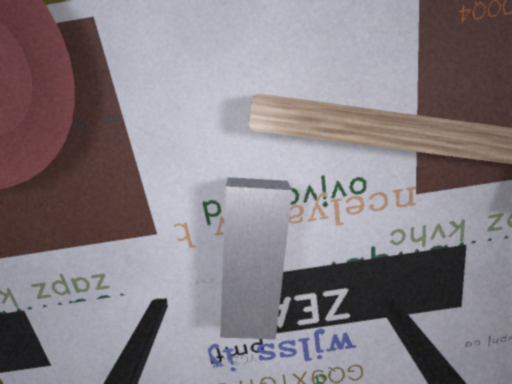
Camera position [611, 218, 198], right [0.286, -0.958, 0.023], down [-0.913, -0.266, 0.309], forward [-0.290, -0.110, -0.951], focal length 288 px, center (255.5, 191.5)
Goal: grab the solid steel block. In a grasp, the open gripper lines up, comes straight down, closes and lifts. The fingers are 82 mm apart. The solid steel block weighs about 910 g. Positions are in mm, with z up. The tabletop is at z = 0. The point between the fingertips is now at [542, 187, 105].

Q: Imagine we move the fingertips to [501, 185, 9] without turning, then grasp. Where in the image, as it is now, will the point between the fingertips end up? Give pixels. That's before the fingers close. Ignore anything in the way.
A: [250, 260]

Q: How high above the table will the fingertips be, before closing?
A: 9 mm

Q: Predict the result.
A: It's held firmly, and lifts cleanly.

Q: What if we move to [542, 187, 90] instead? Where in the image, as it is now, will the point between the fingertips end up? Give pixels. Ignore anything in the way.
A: [271, 278]
